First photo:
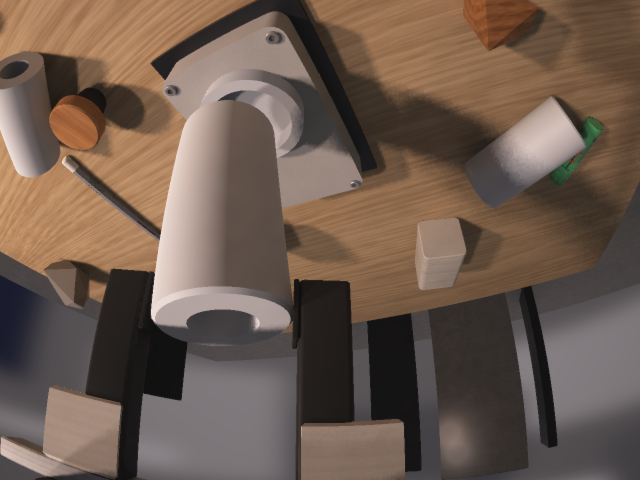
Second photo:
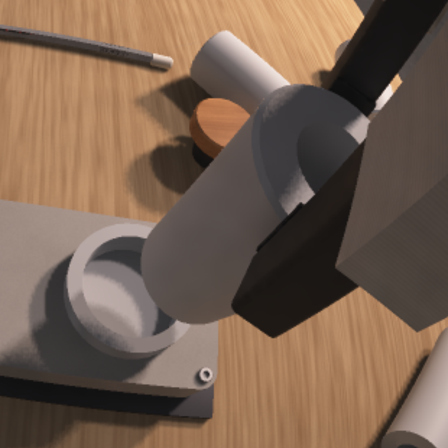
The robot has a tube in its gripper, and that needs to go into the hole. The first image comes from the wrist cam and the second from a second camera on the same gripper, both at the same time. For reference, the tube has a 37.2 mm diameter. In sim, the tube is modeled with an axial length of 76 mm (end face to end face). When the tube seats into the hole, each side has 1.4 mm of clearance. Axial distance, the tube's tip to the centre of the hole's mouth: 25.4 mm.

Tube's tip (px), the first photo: [228, 140]
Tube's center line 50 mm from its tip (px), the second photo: [273, 212]
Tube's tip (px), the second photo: [195, 267]
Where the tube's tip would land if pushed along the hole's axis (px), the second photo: [169, 294]
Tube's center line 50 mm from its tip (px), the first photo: [222, 243]
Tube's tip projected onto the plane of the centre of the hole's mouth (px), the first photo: [238, 103]
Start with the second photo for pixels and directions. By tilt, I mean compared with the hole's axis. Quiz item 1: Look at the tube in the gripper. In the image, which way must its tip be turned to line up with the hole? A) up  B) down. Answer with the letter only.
B
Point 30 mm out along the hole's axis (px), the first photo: [240, 170]
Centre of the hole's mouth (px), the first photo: [249, 124]
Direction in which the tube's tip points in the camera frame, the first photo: [-0.14, -0.81, 0.57]
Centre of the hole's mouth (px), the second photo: [135, 284]
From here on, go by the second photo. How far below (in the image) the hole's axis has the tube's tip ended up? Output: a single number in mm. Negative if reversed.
4
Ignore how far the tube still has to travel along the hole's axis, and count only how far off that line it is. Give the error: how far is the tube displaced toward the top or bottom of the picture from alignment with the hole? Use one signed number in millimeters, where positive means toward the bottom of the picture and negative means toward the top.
+4 mm
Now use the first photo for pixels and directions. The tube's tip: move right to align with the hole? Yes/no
Yes
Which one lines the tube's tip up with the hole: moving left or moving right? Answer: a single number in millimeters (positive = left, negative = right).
-8
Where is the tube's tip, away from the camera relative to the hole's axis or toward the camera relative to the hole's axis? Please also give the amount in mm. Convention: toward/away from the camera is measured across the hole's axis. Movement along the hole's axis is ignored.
Toward, 11 mm
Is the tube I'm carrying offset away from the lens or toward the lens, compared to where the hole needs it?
It's offset toward the lens.
